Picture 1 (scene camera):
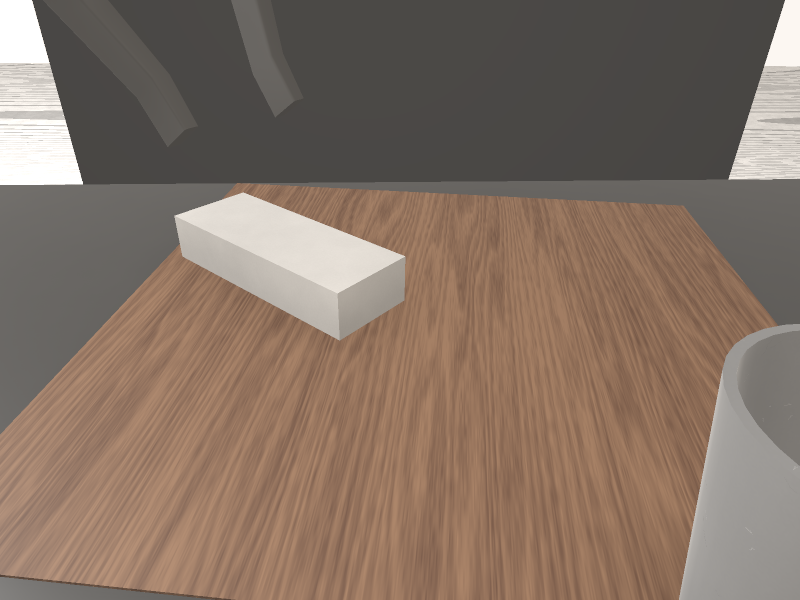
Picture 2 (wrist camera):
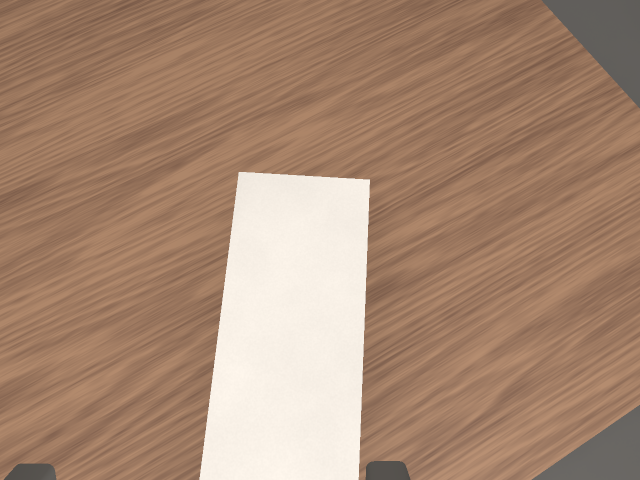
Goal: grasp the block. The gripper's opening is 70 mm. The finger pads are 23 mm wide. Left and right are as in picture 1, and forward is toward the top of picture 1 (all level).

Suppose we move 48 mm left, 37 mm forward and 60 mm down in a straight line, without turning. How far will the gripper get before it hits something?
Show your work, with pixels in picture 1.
Path of the gripper's tip: (240, 121) to (192, 194)
Height above the table: 82 mm to 22 mm
Nothing is in the way.
Answer: All the way
